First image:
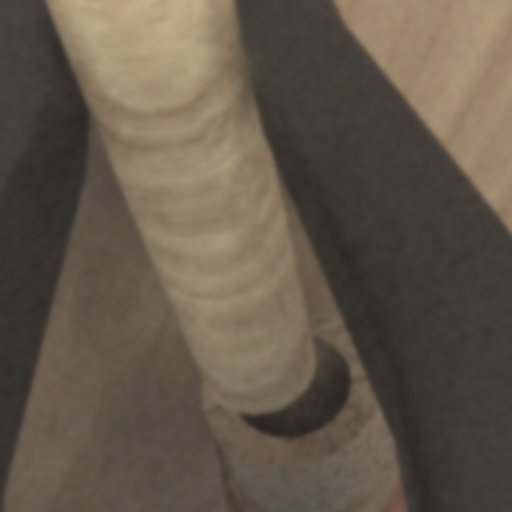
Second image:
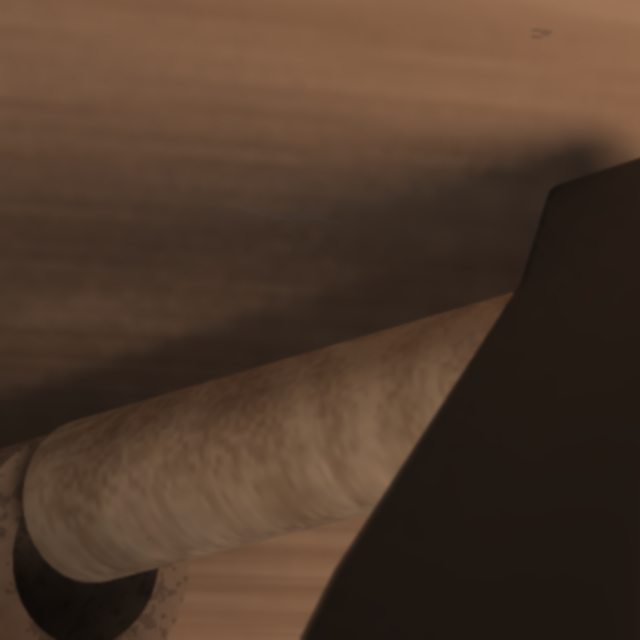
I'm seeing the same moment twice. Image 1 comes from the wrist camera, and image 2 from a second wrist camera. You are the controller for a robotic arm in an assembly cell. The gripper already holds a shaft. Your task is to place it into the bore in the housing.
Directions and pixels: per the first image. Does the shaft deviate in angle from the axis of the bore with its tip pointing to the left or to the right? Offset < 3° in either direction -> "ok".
ok
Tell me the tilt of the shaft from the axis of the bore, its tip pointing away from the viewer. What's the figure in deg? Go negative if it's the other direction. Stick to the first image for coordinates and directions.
0.4
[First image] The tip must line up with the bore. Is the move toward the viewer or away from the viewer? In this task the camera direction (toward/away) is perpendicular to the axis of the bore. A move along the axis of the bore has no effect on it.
toward
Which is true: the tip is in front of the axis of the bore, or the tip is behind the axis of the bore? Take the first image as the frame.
behind
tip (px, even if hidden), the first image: x=260, y=369
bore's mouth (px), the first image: x=291, y=384
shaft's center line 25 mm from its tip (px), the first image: x=238, y=300
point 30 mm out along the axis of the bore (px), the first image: x=265, y=300
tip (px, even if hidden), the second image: x=83, y=502
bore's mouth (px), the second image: x=92, y=555
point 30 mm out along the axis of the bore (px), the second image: x=292, y=498
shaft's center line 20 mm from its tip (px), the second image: x=215, y=465
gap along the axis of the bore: 0.3 mm
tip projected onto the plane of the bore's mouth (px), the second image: x=82, y=502
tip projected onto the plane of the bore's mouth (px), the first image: x=260, y=369
